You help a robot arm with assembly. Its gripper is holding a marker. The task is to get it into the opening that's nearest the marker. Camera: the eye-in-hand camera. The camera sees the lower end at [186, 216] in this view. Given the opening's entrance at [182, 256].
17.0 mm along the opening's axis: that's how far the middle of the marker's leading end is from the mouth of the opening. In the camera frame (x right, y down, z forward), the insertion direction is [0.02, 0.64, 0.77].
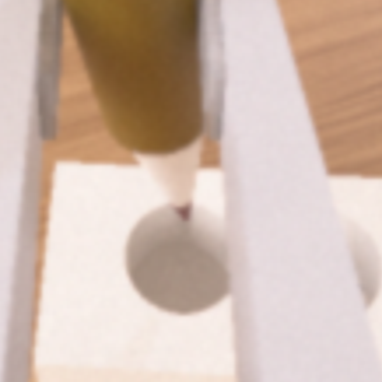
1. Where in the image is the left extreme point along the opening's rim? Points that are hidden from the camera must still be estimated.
[124, 251]
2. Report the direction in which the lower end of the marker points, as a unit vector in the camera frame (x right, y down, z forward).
[0.15, 0.63, 0.76]
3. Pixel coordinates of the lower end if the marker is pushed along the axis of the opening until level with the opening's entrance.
[184, 252]
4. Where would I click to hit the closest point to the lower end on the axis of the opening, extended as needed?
[184, 221]
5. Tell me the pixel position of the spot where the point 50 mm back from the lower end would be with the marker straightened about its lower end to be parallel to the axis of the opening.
[194, 83]
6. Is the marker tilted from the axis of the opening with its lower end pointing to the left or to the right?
Right
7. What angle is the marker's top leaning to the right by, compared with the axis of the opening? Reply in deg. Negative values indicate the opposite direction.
-8
